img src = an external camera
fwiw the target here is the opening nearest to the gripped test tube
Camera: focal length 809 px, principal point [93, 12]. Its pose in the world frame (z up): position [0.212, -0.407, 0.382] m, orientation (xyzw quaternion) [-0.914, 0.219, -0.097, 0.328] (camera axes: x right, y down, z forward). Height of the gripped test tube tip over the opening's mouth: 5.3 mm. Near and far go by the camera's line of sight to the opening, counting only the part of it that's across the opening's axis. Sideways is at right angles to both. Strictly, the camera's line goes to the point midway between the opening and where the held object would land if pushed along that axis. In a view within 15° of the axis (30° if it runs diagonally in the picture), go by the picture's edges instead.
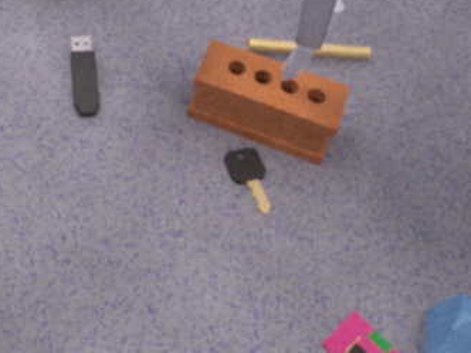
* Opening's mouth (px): [289, 86]
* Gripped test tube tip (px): [285, 79]
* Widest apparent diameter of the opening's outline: 19 px
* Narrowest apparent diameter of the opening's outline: 14 px
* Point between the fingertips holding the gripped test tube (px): [310, 34]
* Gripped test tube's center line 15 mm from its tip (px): [295, 63]
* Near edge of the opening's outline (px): [286, 93]
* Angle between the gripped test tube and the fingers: 12°
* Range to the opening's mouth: 43.7 cm
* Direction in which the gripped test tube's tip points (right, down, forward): [-0.16, 0.59, 0.79]
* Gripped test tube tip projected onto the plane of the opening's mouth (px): [283, 85]
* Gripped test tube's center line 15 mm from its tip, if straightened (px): [291, 62]

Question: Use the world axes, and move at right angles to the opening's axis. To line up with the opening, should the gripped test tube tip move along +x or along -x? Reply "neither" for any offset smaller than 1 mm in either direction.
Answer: +x

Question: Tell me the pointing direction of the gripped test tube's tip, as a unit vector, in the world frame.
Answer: [-0.09, 0.10, -0.99]

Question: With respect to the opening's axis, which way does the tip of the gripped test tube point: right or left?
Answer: Left

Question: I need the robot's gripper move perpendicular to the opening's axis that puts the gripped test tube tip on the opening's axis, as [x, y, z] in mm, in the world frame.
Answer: [2.4, -2.2, 0.0]
